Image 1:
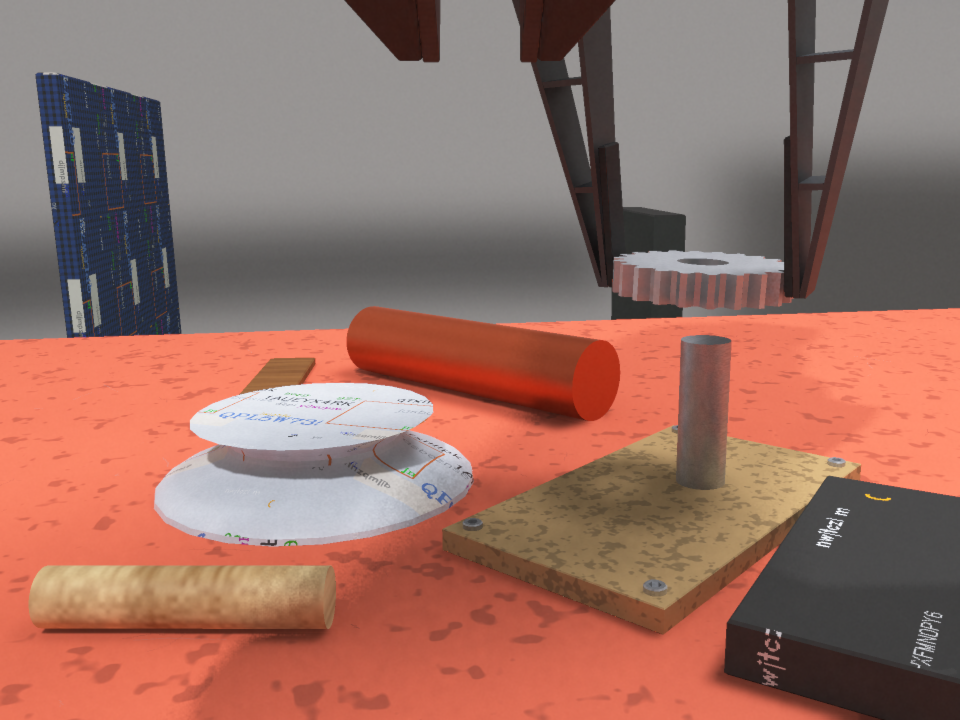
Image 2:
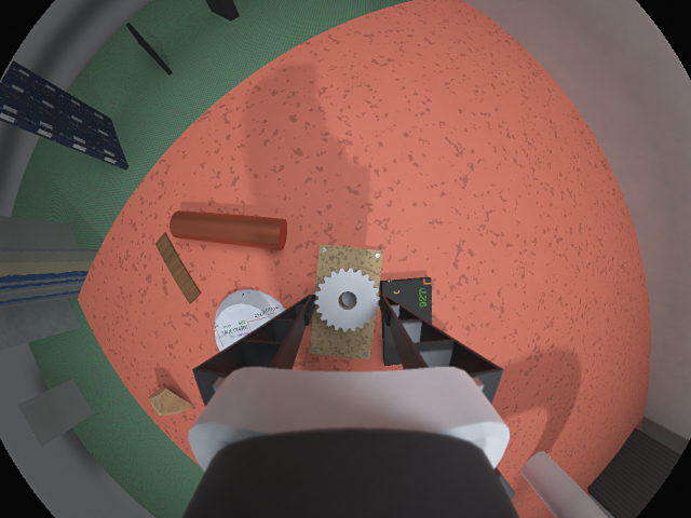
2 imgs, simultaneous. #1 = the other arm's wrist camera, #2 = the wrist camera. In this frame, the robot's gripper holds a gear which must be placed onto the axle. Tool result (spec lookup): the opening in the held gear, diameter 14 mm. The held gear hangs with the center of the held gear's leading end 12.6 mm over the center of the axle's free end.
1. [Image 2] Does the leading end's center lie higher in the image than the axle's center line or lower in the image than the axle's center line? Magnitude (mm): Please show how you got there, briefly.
Leading end at (347, 298), axle at (350, 298)
Gap along the axis ≈ 12.6 mm
Pushed straight on, it lands at (346, 296)
Its miss has a component of 2.6 px up in the image
Scale that way ≈ 1.18 px/mm
Offset = 2.6 / 1.18 = 2.2 mm
So: 2.2 mm higher
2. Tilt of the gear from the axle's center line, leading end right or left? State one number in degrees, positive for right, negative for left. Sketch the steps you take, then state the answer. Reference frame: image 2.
Leading end at (347, 298)
10 mm back along its center line: (347, 301)
If it were straight, that would be at (347, 300)
The difference has a component of 0.6 px right
At about 1.36 px/mm, that's 0.6 / 1.36 = 0.4 mm
Its back end leans asin(0.4 / 10) = 2° that way, so its leading end points left
So: -2
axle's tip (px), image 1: (706, 339)
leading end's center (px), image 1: (700, 292)
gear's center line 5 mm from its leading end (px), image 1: (701, 275)
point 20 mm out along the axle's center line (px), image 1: (709, 267)
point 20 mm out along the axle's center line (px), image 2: (351, 303)
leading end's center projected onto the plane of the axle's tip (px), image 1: (698, 337)
